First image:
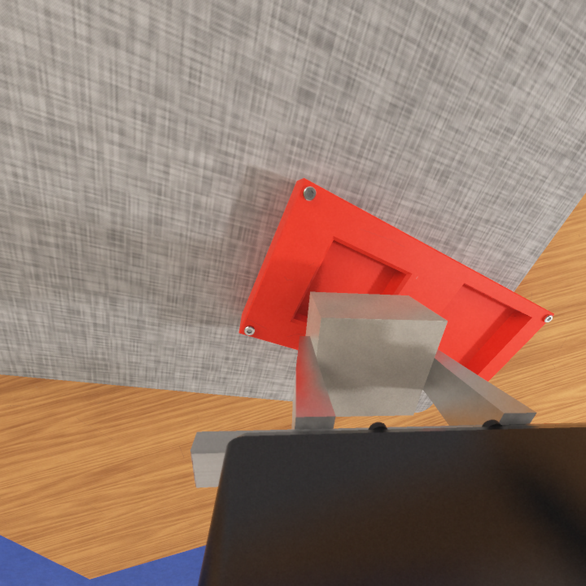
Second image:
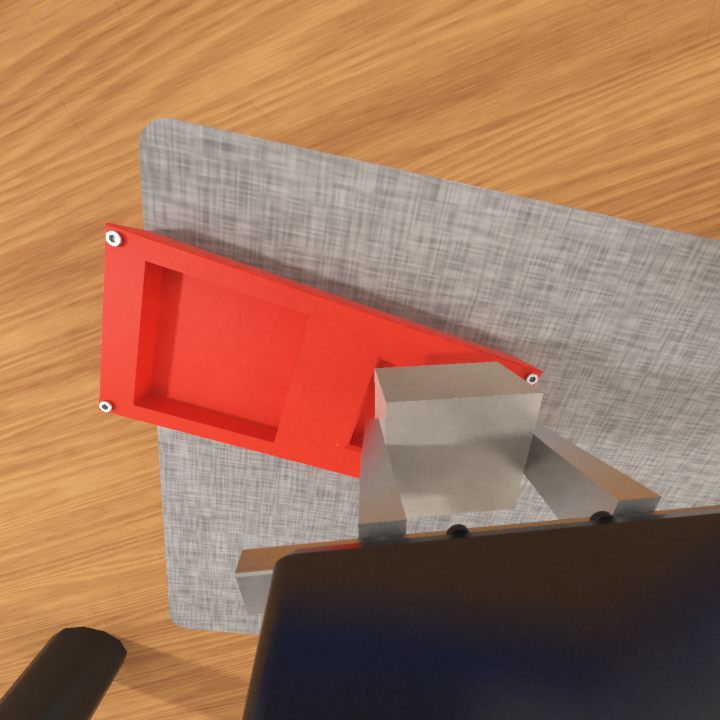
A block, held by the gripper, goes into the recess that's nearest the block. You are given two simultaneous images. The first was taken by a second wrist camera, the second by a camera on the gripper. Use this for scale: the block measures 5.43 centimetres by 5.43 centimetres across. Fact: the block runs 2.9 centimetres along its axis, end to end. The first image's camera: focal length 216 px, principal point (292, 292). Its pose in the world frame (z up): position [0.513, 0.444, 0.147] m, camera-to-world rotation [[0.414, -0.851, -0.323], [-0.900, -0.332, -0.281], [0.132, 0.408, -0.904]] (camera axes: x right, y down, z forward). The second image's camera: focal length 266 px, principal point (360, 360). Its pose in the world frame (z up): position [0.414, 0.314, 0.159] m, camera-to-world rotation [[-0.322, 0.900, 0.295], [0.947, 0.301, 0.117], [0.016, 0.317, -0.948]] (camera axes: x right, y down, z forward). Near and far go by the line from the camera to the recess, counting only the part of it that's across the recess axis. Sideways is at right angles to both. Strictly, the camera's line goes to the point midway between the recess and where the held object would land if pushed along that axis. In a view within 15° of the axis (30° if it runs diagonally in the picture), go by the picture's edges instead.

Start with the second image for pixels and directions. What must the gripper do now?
Tilt the block's back end 2° to the left and 4° nearer to the camera, pivoting on its leading end. Roll it 20° clockwise, as seen from its back end. Move the block 10 mm to the left and 11 mm further from the camera. Then guide it straight in.
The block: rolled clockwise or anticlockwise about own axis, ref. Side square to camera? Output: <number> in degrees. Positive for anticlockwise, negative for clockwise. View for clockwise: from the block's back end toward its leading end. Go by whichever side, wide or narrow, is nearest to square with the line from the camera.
-29
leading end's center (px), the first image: (352, 337)
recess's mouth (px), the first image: (350, 297)
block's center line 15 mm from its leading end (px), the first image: (361, 353)
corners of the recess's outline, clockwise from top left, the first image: (334, 240), (408, 275), (363, 343), (293, 320)
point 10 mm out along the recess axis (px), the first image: (356, 305)
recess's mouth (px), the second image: (410, 419)
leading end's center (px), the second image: (432, 417)
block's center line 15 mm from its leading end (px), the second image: (443, 438)
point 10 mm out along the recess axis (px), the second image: (414, 429)
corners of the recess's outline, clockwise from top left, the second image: (381, 360), (476, 391), (435, 470), (348, 446)
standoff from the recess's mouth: 23 mm
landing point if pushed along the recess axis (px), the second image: (420, 396)
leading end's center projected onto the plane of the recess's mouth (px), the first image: (339, 317)
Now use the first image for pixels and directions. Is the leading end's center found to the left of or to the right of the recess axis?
left
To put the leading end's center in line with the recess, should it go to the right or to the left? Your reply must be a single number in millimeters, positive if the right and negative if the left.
13
